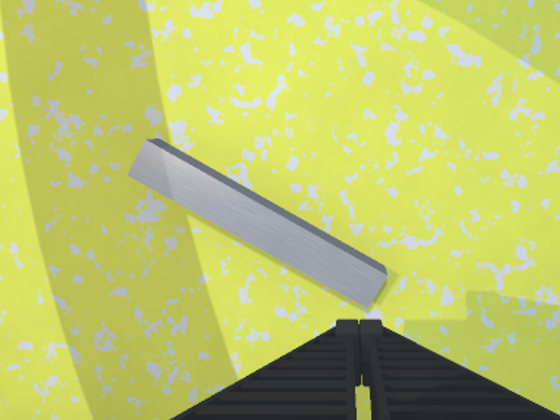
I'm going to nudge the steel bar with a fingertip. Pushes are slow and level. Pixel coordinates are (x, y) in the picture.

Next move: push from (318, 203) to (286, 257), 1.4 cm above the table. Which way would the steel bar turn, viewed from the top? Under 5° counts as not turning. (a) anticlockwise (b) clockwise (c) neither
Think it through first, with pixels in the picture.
In the picture, it goes mostly down.
The center of mass is at (262, 222).
The push's line passes right of the center of mass.
Pushing down, right of the center of mass, turns it clockwise.
Answer: b
